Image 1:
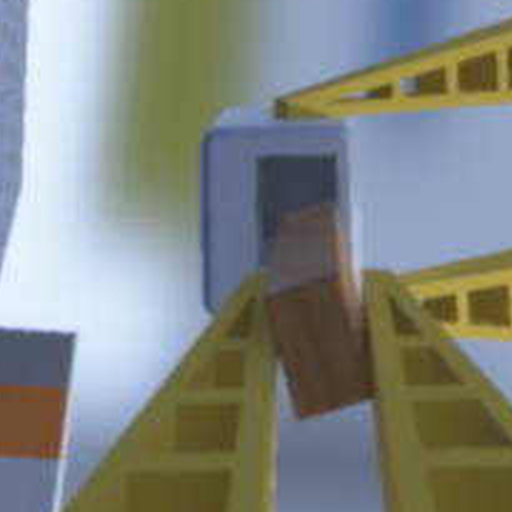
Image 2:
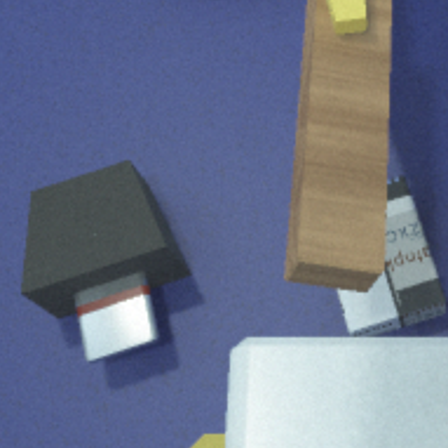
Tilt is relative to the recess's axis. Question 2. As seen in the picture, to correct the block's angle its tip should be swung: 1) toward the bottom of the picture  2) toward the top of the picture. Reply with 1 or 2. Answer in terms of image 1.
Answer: 2
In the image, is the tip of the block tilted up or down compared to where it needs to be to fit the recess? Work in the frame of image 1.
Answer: down
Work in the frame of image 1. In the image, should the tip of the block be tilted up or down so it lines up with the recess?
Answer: up
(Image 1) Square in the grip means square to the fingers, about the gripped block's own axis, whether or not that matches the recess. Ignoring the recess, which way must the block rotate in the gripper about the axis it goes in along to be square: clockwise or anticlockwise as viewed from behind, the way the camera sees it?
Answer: clockwise
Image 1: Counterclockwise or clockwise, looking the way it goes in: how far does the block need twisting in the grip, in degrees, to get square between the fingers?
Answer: clockwise, 15 degrees
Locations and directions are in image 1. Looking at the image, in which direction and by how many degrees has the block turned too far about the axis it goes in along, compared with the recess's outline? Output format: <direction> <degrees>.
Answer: counterclockwise 15
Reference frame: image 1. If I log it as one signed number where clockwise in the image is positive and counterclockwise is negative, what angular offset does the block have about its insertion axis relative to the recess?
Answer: -15°
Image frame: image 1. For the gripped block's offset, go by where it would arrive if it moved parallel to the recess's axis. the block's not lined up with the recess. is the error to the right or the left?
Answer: to the right
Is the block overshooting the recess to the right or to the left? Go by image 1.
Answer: right
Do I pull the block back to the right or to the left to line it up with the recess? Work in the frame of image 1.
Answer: left
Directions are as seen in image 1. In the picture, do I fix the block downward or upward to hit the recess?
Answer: Fix it upward in the picture.
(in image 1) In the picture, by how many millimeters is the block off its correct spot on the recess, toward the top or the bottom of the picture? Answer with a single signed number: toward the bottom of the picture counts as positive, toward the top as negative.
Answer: +4.3 mm
